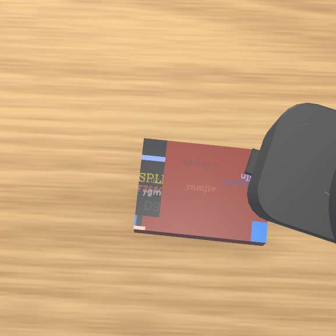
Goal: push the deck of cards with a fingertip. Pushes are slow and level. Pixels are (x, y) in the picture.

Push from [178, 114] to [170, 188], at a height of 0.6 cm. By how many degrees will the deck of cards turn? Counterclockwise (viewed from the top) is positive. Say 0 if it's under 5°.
36
